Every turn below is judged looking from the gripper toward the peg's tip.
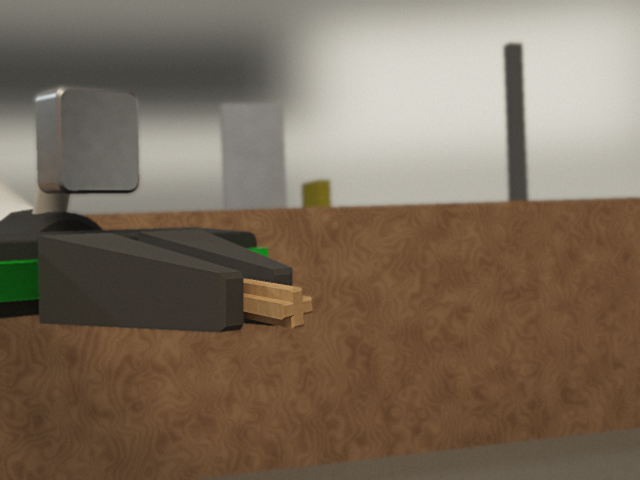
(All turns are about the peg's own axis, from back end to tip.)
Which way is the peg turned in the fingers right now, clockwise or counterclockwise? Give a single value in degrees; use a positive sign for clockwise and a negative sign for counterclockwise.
5
